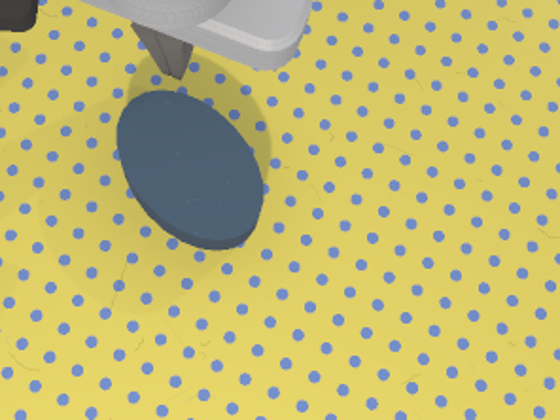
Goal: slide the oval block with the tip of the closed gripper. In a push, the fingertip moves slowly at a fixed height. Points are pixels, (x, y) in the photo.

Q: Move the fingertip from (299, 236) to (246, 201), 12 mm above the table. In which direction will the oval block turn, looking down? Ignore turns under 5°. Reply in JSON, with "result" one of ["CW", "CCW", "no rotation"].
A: {"result": "no rotation"}
